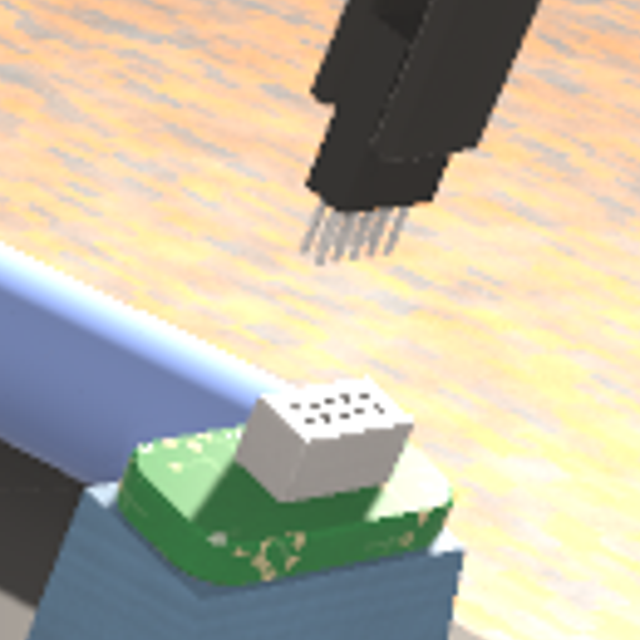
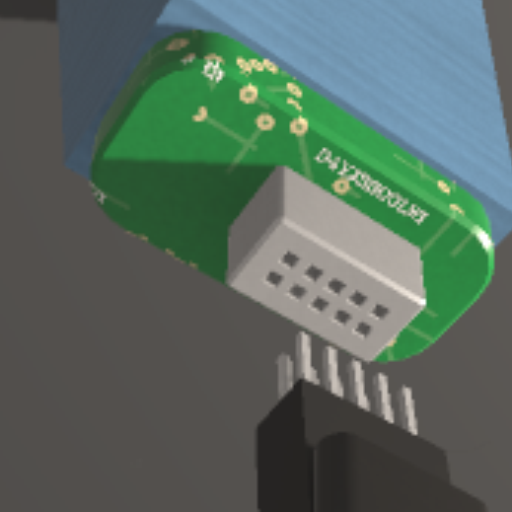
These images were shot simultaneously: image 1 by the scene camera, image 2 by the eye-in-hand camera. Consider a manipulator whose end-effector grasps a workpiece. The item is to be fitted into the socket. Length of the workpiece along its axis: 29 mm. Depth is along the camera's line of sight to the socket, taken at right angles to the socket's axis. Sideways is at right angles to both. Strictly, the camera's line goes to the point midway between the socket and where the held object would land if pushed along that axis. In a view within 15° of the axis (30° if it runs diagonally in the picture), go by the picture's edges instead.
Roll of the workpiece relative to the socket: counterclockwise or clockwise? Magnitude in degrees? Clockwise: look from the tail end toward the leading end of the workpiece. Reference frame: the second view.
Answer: 0.0 degrees

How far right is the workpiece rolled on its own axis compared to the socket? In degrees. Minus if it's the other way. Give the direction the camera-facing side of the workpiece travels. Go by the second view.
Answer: 0.0

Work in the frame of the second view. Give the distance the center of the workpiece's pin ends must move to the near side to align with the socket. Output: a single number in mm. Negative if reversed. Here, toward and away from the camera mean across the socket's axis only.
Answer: -6

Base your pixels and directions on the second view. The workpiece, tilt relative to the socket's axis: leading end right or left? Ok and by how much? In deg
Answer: 2.3 degrees left

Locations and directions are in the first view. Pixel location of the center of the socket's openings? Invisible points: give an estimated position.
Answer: (337, 408)

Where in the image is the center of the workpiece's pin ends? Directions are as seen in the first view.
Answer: (344, 253)

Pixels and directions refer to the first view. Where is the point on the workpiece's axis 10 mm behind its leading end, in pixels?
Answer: (376, 174)

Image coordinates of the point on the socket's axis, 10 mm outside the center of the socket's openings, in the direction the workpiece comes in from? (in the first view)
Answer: (368, 333)

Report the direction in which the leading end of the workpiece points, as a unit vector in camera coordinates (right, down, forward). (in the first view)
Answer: [-0.23, 0.79, 0.57]

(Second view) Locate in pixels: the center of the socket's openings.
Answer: (327, 296)

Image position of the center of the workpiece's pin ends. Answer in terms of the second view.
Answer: (344, 374)

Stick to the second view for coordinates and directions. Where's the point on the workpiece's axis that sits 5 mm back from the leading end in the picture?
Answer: (349, 416)

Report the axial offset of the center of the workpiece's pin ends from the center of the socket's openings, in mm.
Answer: 17

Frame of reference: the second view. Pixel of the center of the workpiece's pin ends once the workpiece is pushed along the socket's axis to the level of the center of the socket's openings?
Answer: (339, 243)

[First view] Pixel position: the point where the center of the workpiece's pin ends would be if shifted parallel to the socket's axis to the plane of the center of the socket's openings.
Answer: (290, 383)

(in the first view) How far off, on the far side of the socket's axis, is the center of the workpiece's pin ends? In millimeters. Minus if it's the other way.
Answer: +1

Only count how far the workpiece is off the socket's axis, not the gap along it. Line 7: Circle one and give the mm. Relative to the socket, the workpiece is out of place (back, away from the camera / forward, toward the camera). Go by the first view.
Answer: Back, away from the camera, 1 mm

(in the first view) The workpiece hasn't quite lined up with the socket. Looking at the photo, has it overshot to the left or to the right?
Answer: It has overshot to the left.

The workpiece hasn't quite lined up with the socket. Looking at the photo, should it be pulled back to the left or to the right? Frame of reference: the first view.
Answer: It should be pulled back to the right.
